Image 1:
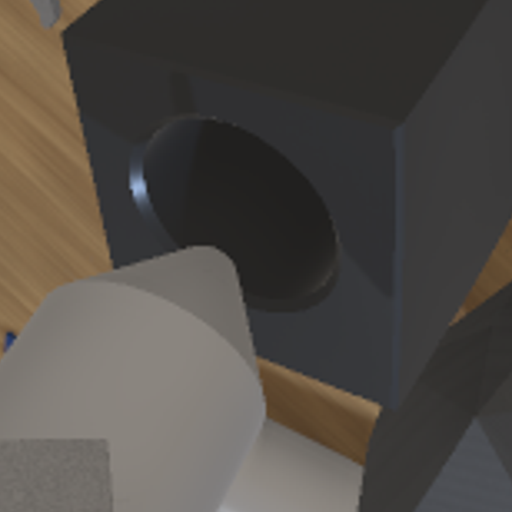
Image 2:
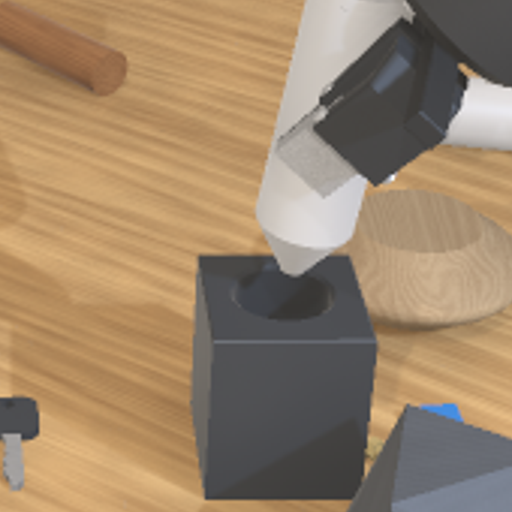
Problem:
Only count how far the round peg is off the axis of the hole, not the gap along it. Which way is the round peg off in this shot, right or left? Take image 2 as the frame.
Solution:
It's off to the right.

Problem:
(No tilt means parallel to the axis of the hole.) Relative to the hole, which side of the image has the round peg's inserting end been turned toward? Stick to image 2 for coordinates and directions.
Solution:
Left

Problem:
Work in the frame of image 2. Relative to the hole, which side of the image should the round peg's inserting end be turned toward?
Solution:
Right
